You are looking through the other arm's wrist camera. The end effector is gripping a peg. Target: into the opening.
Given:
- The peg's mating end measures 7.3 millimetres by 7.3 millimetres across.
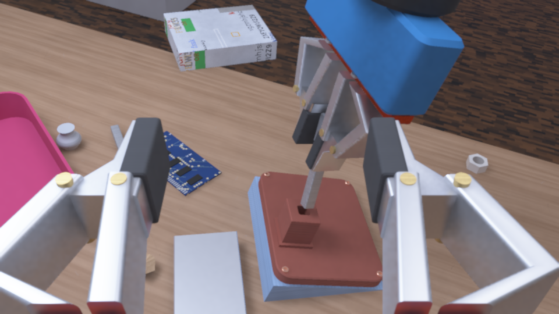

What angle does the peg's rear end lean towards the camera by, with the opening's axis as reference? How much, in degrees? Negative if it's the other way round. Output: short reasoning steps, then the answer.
If it were straight, the peg would be seen about 48° from end-on
It's seen about 63° from end-on
Its rear end leans 63 - 48 = 15° away from the camera, so its leading end points towards the camera
Final answer: -15
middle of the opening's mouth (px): (303, 210)
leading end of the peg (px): (307, 205)
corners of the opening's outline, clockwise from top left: (296, 205), (308, 206), (310, 215), (298, 214)
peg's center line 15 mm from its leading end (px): (312, 186)
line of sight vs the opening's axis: 47 degrees
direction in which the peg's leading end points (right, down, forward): [-0.22, 0.89, 0.39]
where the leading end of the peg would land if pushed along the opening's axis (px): (304, 211)
